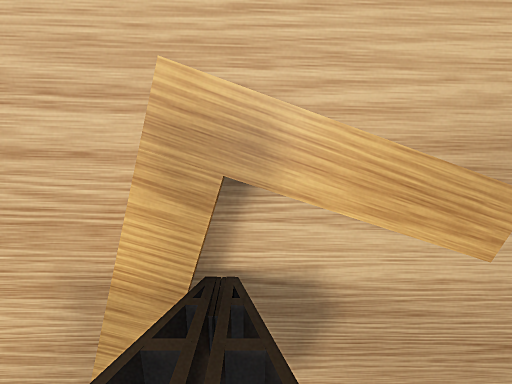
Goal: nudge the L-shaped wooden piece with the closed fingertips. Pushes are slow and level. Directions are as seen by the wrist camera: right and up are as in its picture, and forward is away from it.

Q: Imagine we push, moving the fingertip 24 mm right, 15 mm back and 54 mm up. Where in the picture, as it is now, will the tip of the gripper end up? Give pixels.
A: (294, 131)

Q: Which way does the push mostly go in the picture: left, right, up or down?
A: up

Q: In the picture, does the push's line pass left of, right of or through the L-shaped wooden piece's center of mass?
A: Through it

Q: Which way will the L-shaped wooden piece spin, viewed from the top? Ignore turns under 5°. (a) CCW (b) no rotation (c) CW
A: b
